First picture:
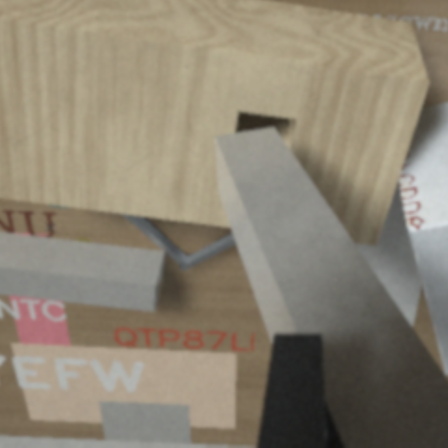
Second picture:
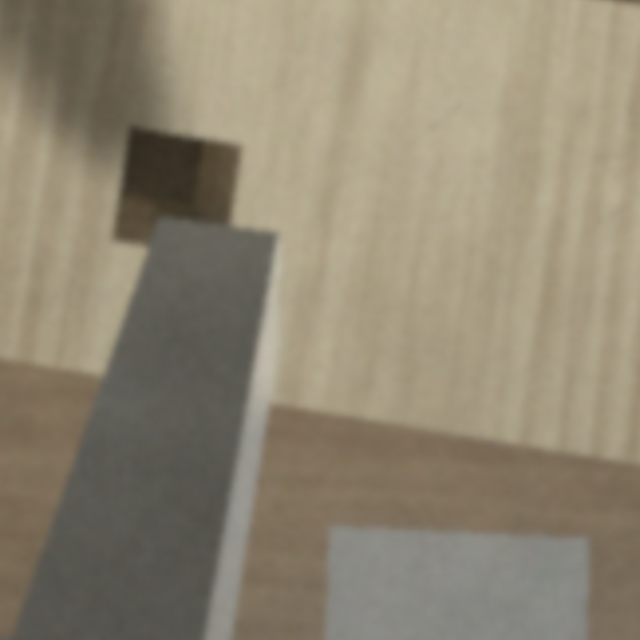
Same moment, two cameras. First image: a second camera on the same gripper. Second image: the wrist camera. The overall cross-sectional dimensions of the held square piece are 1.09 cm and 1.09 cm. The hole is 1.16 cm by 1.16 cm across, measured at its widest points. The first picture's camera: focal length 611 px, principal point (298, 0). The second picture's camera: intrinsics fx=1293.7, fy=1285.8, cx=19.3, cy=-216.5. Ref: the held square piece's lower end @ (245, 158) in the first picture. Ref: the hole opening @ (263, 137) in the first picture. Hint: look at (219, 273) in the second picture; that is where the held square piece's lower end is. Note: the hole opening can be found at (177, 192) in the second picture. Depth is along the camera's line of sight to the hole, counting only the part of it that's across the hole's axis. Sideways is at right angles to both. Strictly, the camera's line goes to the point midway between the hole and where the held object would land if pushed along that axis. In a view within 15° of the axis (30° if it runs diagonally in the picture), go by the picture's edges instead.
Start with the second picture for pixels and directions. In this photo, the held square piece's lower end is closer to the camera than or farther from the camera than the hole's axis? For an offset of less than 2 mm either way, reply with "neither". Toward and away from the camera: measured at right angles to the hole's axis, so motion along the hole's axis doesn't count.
farther
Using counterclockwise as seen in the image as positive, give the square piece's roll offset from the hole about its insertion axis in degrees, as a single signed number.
10
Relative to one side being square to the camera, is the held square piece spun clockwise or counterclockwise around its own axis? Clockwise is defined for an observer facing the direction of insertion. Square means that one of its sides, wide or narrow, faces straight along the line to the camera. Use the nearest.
counterclockwise
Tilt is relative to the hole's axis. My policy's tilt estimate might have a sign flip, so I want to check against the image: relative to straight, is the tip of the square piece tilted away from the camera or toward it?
The tip is tilted toward the camera.
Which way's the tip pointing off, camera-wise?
Toward the camera.
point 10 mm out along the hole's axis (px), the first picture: (260, 173)
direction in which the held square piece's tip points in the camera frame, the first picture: [-0.29, -0.16, 0.94]
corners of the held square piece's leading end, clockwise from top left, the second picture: (167, 220), (272, 233), (272, 326), (169, 311)
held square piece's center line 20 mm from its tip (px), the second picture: (182, 422)
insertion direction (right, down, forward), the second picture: [-0.01, 0.07, 1.00]
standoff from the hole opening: 11 mm
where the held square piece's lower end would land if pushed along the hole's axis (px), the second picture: (201, 239)
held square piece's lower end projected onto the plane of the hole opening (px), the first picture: (250, 119)
